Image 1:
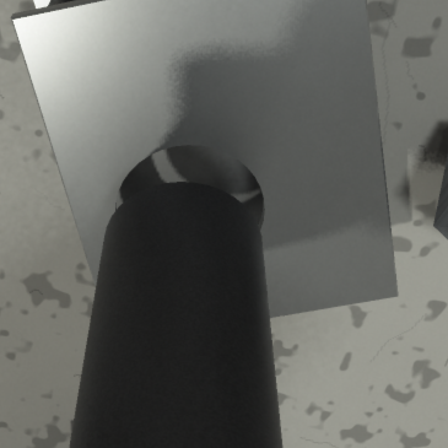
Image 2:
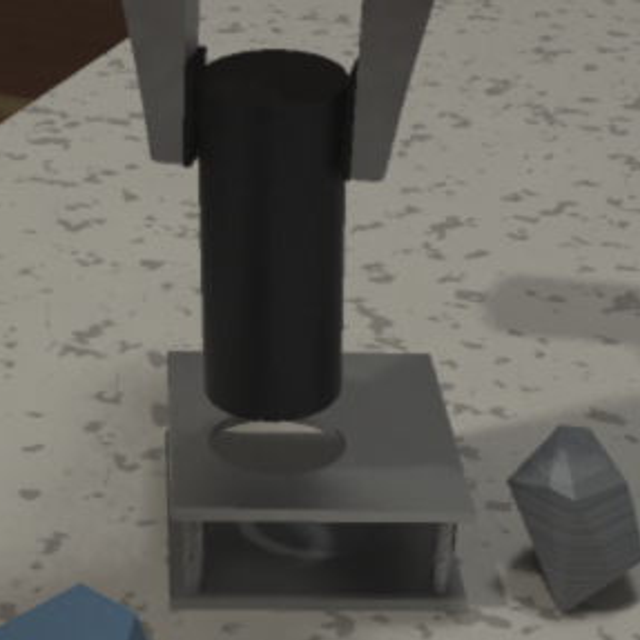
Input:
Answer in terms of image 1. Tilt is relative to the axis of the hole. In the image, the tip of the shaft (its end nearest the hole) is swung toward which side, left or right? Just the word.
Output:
right

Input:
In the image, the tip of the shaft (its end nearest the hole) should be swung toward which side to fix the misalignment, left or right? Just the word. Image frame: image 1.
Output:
left

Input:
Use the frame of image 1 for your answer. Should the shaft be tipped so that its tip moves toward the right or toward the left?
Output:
Its tip should move toward the left.

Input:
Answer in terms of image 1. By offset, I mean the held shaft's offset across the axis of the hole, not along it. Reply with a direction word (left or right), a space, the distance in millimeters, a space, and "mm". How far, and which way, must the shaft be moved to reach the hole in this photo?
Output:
right 1.6 mm

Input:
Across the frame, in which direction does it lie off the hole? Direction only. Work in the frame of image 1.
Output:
left

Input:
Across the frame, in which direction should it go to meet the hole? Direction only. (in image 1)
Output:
right

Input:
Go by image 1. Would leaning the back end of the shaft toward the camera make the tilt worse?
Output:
No
